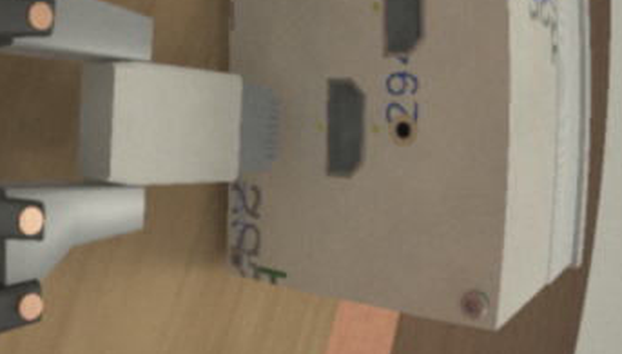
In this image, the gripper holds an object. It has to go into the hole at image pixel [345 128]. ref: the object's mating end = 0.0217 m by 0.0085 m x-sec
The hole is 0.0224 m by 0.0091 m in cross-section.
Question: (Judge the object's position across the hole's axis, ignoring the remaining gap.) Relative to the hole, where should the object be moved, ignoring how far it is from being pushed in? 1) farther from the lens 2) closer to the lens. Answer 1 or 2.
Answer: 2
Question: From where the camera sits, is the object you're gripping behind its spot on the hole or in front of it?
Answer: Behind
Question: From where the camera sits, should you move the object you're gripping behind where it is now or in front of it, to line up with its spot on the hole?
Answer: In front
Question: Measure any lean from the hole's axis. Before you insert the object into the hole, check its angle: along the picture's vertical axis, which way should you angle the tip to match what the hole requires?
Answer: Up
